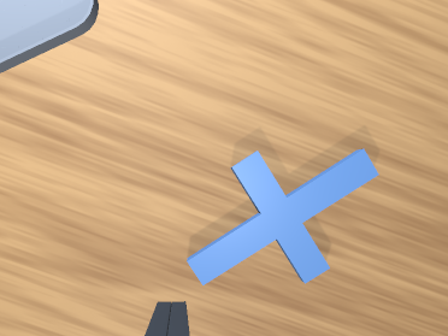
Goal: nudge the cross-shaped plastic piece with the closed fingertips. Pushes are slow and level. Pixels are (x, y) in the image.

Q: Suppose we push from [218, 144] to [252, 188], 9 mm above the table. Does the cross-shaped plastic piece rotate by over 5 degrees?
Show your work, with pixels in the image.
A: In the image, it goes mostly down.
The center of mass is at [280, 217].
The push's line passes through the center of mass.
Pushing down, through the center of mass, slides it with almost no turn.
Answer: No.
